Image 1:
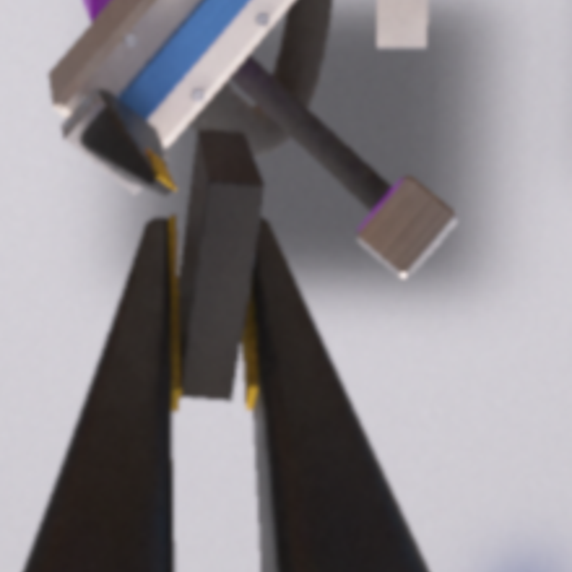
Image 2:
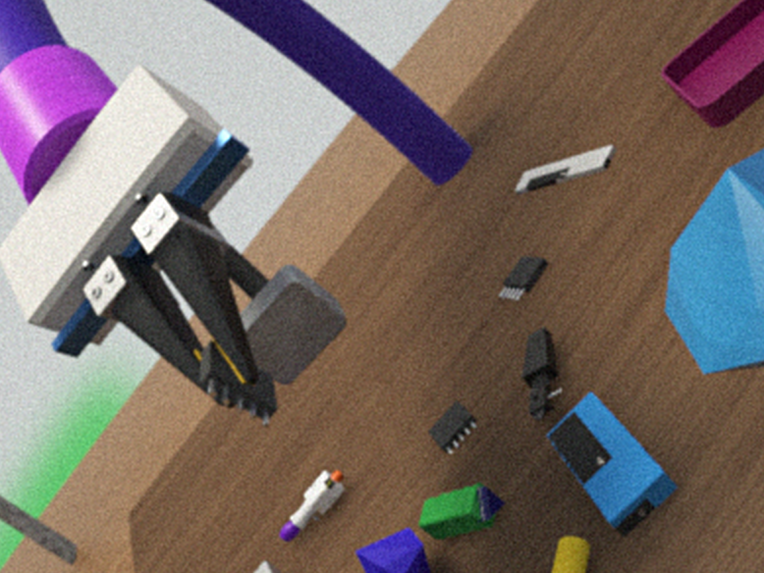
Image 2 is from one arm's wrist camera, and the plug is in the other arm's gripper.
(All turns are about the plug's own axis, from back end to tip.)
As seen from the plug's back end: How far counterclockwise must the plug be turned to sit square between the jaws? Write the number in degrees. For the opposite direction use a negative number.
6
